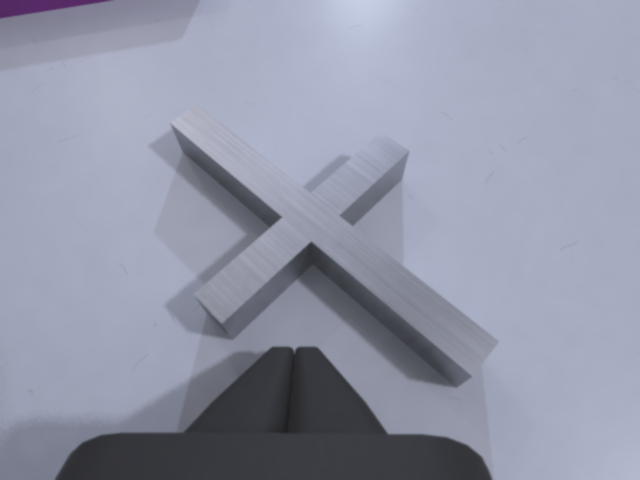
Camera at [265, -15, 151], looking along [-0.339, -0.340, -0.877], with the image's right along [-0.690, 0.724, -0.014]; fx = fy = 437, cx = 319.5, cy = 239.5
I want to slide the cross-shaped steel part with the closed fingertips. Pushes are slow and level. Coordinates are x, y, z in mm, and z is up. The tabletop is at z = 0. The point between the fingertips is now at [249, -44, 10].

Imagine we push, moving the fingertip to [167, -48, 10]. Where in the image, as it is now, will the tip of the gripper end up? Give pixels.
[438, 200]

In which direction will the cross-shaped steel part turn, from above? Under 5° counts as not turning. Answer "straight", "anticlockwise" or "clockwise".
anticlockwise

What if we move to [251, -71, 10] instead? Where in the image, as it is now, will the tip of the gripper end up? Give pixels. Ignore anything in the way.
[233, 314]

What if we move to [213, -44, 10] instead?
[369, 288]

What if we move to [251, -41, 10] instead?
[298, 376]
